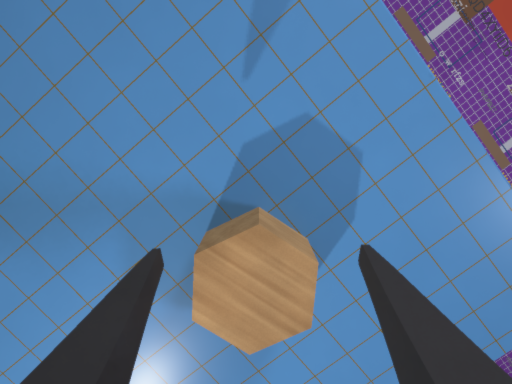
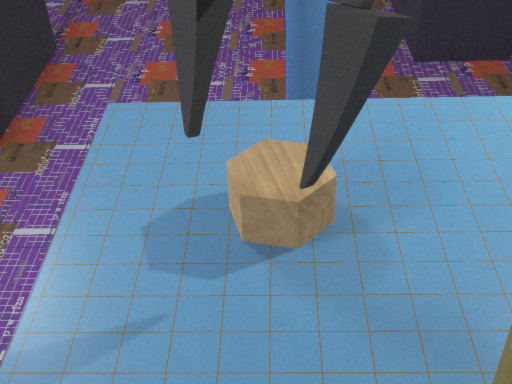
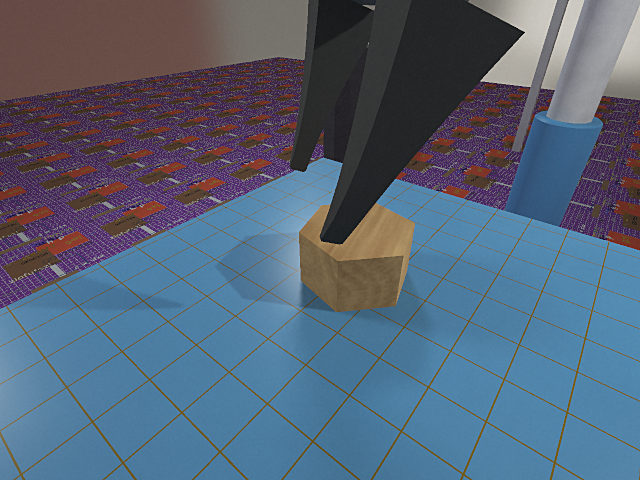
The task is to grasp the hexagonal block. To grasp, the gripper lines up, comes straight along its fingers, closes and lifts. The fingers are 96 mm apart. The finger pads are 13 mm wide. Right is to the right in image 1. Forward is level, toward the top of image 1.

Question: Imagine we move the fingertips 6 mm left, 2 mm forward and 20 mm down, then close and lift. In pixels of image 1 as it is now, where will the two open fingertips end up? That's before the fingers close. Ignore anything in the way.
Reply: (161, 238) and (337, 235)

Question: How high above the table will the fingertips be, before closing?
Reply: 45 mm

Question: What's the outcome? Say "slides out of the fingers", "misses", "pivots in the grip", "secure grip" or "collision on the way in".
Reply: misses
